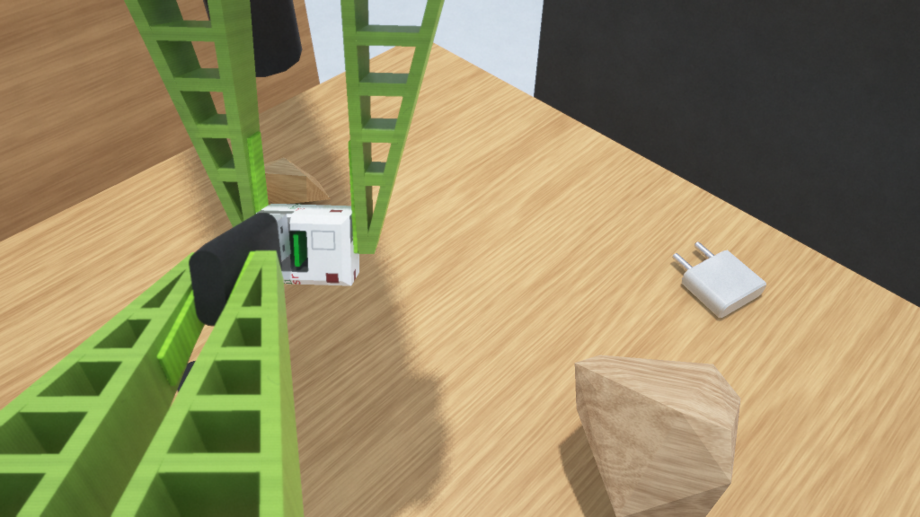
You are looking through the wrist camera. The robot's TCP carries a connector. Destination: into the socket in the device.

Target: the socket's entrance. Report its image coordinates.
(298,251)
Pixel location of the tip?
(281,234)
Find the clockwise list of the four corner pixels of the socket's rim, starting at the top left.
(288,230), (306,230), (308,272), (291,271)
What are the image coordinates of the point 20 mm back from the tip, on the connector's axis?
(256,253)
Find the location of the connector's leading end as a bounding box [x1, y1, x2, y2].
[271, 213, 291, 254]
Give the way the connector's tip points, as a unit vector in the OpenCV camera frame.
[0.06, -0.28, 0.96]
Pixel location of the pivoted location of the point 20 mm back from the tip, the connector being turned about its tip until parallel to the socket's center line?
(258,253)
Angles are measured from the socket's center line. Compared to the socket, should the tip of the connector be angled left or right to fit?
Left.
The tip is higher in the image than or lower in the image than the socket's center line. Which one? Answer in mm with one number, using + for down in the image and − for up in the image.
-5.2
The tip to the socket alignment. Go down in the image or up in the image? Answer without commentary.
down
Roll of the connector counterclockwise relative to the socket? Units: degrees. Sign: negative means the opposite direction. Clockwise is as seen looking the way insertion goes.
3
